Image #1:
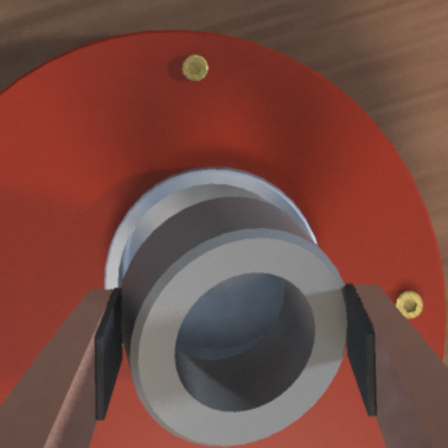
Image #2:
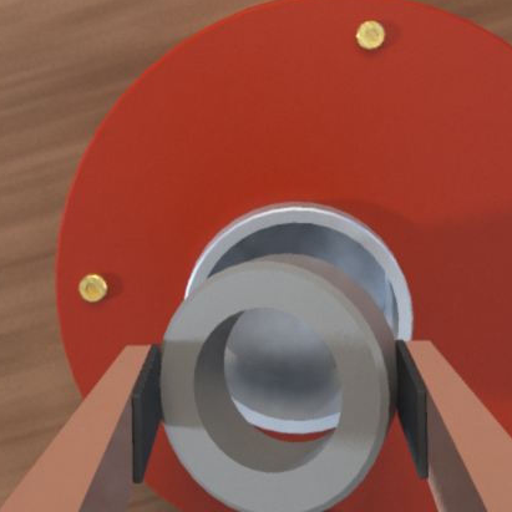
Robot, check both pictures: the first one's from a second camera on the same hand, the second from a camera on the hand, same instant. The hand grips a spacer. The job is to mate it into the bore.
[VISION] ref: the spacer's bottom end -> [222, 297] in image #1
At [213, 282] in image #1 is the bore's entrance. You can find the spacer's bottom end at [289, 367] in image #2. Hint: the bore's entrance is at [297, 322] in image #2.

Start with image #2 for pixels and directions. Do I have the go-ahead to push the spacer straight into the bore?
Not yet. Swing the spacer's tail end 16° right and 14° to the far side, pivoting on its leading end. Shift the spacer 1.9 mm right and 1.4 mm to the near side. Then slide it straight in.
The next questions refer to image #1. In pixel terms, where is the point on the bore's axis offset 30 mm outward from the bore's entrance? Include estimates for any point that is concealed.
[210, 338]
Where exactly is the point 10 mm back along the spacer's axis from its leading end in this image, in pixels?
[239, 328]
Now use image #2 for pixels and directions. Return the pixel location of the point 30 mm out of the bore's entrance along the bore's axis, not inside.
[304, 405]
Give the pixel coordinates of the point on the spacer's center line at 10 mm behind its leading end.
[273, 381]
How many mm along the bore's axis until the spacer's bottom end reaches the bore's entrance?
14.6 mm
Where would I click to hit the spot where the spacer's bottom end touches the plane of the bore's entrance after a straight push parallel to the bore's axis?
[287, 330]
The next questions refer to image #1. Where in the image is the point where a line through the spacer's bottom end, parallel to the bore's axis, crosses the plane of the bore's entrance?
[223, 273]
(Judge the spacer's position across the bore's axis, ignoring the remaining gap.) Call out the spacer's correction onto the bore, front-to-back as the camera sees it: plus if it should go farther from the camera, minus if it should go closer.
+1.6 mm
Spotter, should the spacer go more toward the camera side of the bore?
No
